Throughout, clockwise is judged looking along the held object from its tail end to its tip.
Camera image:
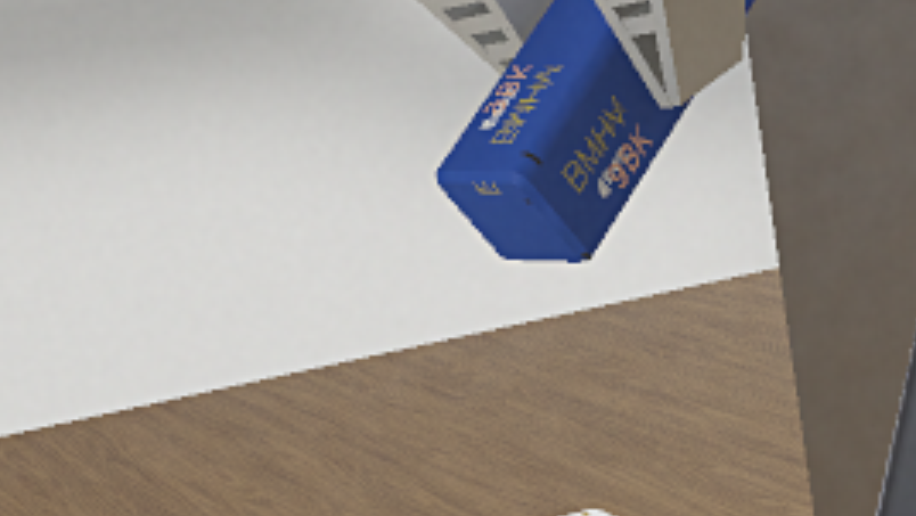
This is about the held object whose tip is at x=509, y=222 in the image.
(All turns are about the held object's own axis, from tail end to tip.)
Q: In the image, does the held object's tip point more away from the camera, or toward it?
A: toward
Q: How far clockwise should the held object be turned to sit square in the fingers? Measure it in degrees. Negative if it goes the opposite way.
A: 7
